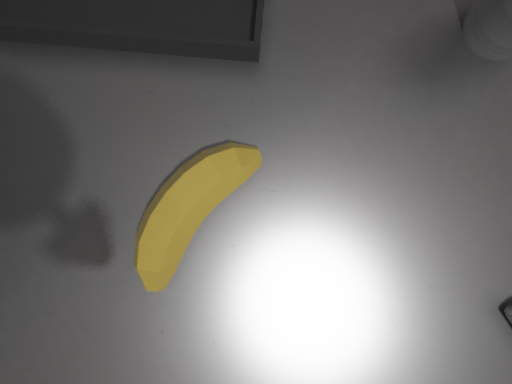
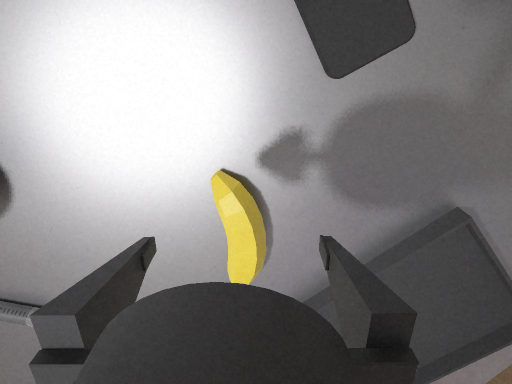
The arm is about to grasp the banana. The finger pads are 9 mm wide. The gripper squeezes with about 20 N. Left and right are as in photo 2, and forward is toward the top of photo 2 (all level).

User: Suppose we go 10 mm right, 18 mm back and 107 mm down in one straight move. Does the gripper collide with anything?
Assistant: No
